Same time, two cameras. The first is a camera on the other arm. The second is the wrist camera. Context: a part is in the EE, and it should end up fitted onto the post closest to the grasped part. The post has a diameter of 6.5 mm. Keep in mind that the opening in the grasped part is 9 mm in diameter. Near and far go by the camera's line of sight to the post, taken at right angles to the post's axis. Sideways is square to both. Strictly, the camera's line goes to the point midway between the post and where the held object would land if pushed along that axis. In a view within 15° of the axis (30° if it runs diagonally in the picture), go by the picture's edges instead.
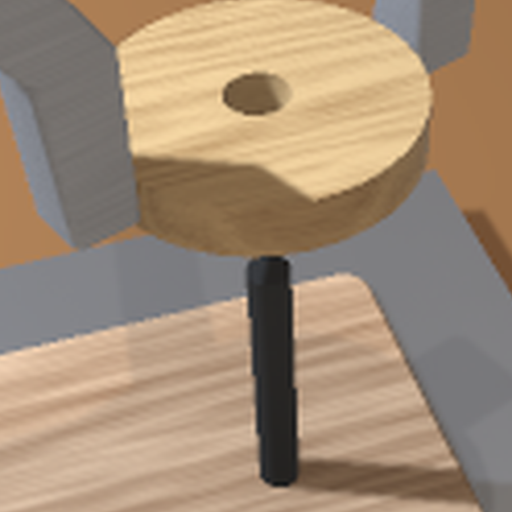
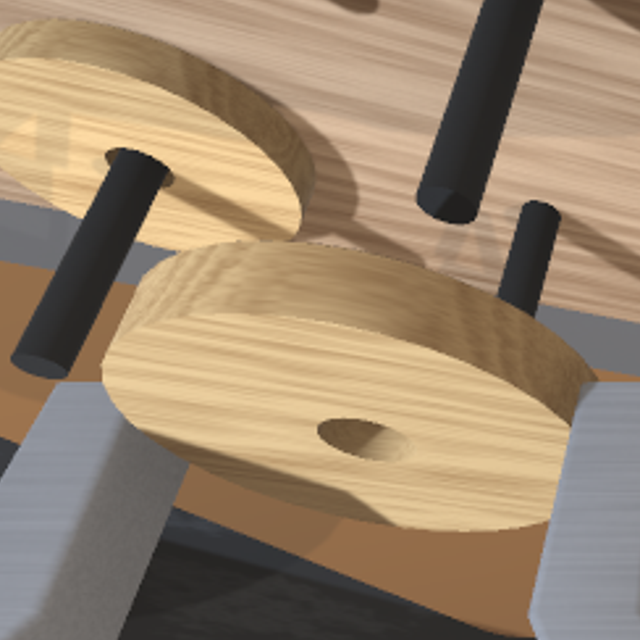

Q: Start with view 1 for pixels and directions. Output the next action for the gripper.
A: It's lined up and straight, so guide it straight on.
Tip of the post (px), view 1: [268, 269]
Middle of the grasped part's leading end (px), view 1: [260, 143]
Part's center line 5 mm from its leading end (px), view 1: [258, 113]
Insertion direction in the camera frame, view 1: [0.05, 0.73, 0.68]
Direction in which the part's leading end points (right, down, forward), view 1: [0.05, 0.73, 0.68]
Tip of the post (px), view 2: [446, 206]
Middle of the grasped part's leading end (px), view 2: [389, 373]
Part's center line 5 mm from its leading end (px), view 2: [376, 414]
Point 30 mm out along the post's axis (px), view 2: [372, 432]
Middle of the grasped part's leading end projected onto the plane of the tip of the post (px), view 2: [445, 206]
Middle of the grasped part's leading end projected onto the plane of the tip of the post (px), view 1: [267, 270]
